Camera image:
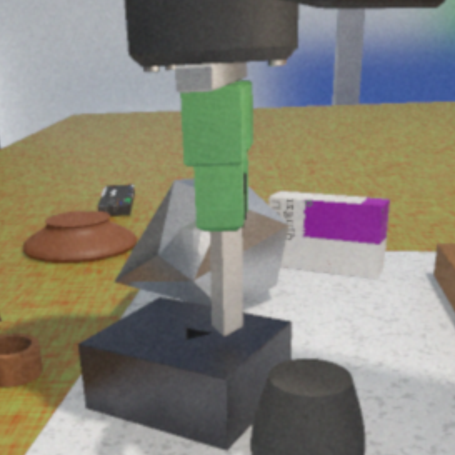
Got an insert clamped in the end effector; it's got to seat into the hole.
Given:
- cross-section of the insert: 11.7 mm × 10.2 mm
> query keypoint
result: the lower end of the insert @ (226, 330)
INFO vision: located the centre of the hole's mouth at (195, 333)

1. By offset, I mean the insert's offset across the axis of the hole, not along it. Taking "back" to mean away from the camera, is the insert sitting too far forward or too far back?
too far forward

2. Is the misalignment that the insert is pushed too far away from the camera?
No

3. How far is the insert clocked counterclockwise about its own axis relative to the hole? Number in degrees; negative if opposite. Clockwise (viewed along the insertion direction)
22

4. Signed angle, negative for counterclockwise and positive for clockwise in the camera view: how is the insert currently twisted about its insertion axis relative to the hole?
-22°

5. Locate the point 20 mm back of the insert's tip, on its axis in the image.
(225, 280)

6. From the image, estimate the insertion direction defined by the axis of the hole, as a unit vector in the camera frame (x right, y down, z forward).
[0.04, 0.91, 0.42]

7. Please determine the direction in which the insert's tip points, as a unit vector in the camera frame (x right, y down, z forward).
[0.04, 0.91, 0.42]

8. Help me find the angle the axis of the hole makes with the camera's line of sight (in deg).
66

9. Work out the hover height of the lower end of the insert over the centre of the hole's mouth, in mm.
4.4

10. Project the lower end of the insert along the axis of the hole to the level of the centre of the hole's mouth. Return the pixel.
(226, 340)

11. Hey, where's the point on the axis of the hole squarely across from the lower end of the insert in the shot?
(195, 322)

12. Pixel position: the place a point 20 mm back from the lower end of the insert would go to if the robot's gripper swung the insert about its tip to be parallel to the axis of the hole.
(225, 280)
